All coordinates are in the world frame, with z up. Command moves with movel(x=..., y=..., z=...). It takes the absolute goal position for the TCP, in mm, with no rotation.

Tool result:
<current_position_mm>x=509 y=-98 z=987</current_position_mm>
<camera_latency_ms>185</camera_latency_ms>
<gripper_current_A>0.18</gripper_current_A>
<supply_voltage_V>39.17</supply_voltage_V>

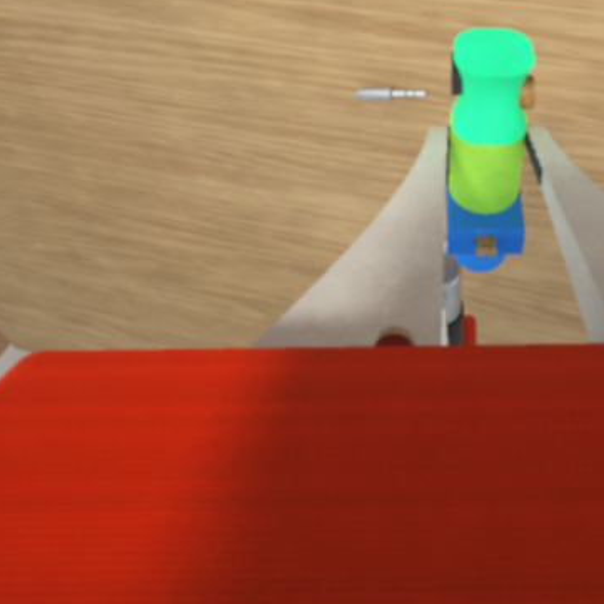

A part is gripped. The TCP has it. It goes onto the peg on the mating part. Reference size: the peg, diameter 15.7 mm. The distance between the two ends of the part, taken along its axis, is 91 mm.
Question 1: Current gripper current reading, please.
0.18 A
